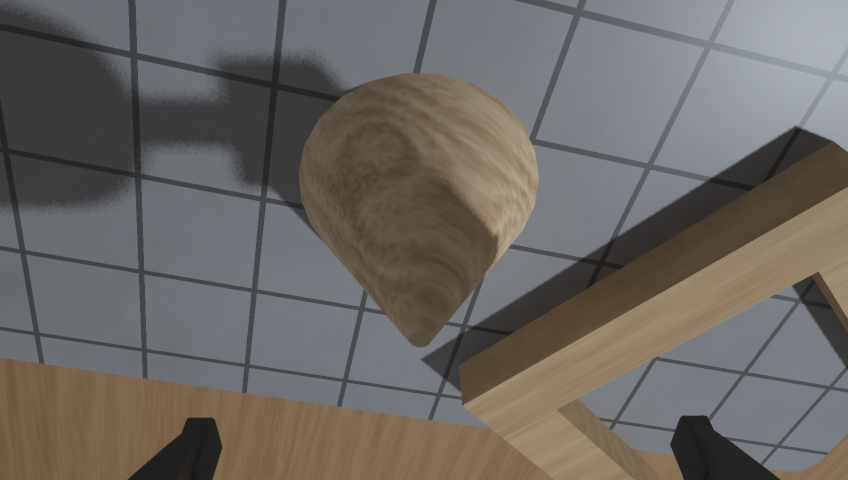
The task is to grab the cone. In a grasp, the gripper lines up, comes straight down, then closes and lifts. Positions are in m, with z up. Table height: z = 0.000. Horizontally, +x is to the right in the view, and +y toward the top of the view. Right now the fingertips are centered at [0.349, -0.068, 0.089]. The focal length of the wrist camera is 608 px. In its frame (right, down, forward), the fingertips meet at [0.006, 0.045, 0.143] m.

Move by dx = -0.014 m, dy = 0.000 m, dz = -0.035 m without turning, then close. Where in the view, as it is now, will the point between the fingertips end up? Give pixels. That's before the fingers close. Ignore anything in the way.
[392, 329]

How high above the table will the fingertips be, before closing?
0.053 m

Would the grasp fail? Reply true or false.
true
